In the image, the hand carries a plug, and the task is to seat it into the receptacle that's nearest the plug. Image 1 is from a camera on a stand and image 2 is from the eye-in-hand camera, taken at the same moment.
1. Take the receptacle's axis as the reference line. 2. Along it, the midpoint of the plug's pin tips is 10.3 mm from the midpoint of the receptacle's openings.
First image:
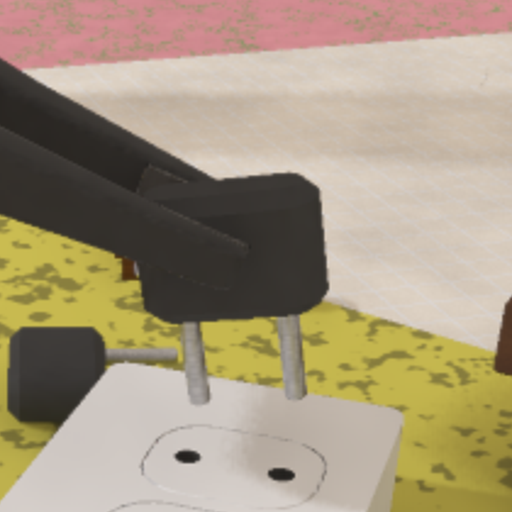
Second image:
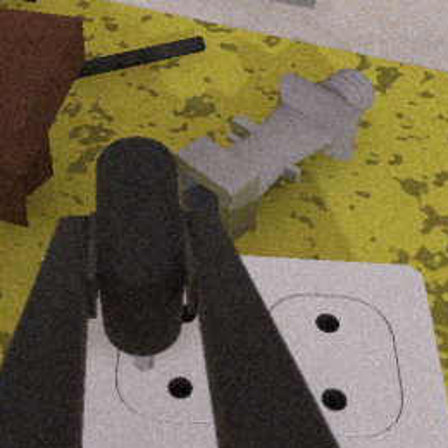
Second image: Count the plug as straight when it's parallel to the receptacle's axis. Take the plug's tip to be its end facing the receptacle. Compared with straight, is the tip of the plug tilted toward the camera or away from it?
The tip is tilted 11° away from the camera.
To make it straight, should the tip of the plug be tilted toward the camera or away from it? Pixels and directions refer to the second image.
The tip should be tilted 11° toward the camera.
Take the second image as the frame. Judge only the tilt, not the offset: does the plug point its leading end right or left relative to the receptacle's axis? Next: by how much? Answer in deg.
0 degrees
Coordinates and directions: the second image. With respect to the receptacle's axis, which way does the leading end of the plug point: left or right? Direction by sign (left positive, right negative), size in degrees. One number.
0
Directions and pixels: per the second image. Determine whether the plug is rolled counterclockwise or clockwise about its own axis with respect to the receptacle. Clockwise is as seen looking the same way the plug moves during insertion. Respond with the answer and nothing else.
Counterclockwise
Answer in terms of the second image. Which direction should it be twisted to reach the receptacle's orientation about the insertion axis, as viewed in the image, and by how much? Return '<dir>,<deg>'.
clockwise,7
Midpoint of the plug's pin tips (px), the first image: (248, 399)
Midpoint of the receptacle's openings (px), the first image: (233, 465)
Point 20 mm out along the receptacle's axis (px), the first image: (240, 373)
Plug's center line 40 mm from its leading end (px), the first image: (223, 203)
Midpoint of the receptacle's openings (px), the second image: (182, 349)
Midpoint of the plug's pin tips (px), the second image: (142, 319)
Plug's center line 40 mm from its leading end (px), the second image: (138, 217)
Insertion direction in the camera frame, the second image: [0.05, 0.74, 0.67]
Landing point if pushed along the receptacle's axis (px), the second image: (143, 347)
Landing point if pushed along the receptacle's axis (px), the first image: (244, 445)
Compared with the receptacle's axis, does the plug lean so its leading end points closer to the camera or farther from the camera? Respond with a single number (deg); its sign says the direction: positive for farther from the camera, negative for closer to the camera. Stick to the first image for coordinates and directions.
-1
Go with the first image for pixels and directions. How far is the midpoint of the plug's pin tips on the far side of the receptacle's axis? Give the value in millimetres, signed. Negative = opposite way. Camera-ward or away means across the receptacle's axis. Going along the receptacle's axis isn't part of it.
+8.4
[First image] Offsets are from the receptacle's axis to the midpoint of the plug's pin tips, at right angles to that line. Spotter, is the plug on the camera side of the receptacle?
No
